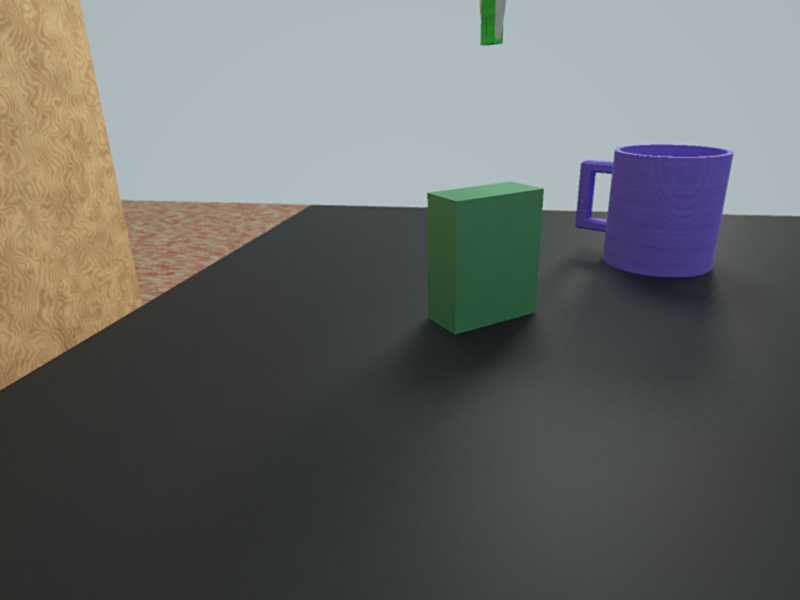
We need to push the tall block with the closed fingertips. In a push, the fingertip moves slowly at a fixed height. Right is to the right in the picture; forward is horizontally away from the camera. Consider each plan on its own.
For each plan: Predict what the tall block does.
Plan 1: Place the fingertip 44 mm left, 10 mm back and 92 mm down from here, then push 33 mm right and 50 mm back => It starts to tip over.
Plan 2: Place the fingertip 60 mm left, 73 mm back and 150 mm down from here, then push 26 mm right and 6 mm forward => It slides along with almost no turn.
